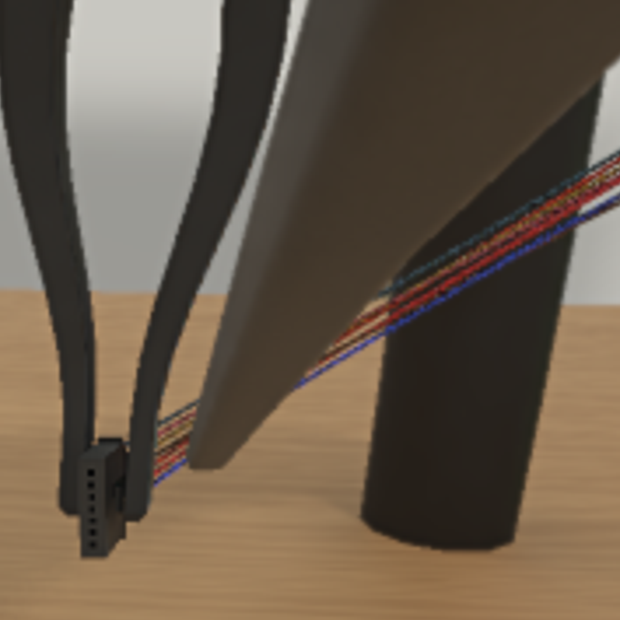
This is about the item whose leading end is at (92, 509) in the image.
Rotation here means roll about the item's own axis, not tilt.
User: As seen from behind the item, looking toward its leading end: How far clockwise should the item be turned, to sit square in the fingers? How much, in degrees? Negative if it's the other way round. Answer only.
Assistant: -5
